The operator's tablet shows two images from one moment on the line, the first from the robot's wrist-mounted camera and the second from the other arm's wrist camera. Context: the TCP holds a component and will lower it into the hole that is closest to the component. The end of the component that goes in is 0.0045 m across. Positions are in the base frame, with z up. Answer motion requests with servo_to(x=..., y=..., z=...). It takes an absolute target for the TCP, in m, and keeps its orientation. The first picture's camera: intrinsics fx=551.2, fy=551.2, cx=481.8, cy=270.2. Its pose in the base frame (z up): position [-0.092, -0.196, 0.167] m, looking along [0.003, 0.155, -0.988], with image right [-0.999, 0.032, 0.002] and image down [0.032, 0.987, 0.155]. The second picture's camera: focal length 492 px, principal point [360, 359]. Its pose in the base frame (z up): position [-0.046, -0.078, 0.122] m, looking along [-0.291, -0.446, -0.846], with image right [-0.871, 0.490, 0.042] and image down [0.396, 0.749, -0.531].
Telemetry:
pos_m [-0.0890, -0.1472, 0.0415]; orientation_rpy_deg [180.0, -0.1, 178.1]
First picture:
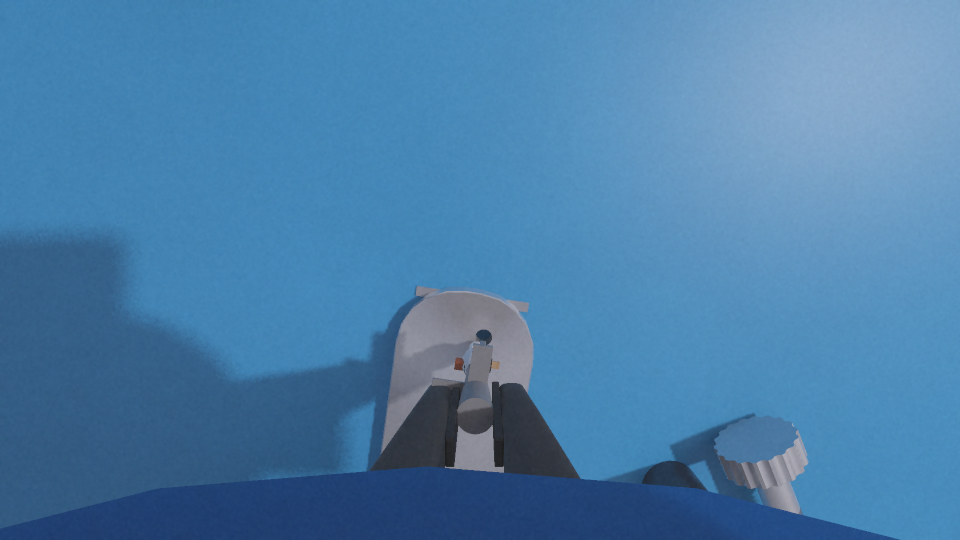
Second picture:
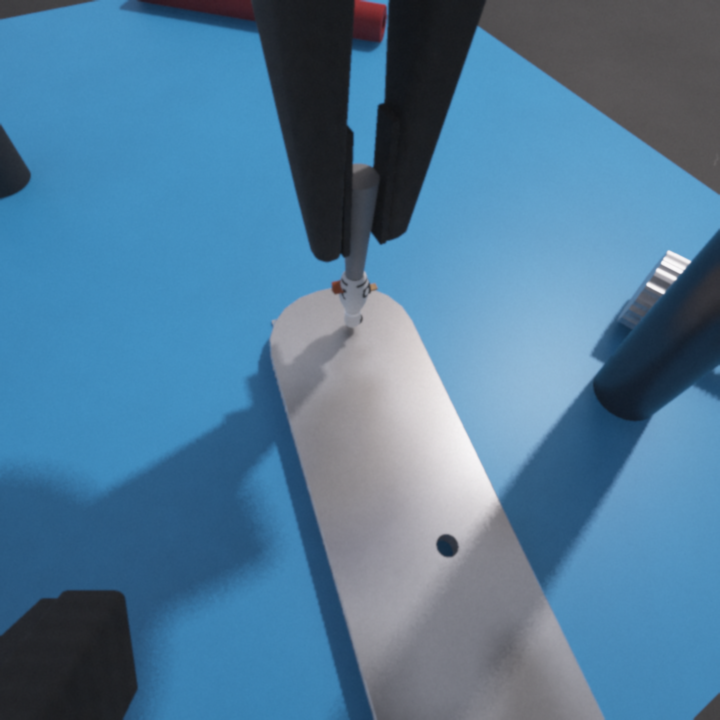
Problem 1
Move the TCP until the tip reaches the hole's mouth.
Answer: servo_to(x=-0.0912, y=-0.1496, z=0.0386)

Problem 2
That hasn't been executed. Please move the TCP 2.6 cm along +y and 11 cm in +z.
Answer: servo_to(x=-0.0890, y=-0.1212, z=0.1515)
